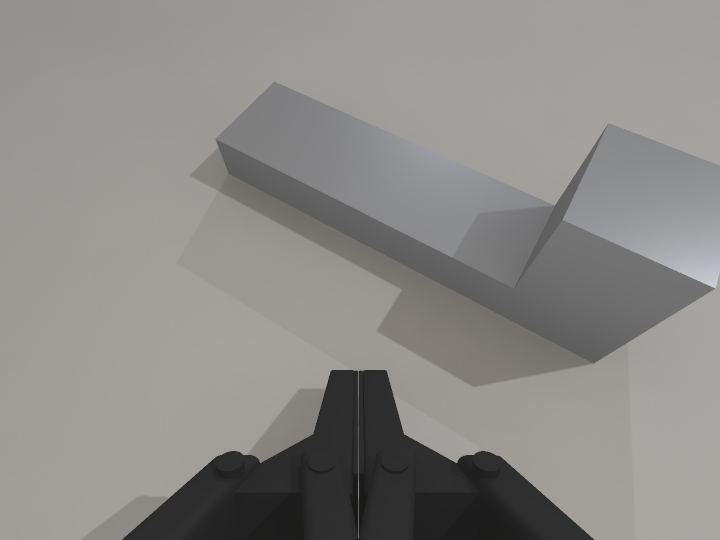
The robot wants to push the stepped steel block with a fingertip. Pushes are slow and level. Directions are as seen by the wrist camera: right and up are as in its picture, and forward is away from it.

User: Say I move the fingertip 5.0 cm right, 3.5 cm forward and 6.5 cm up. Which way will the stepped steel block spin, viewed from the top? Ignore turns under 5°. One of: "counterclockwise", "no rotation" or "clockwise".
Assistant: counterclockwise

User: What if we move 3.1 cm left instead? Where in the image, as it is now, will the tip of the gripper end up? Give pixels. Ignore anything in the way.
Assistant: (231, 397)

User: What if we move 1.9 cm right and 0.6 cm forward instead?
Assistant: (434, 390)

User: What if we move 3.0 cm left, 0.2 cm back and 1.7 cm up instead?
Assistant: (232, 330)

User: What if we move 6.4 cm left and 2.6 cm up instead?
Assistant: (92, 288)
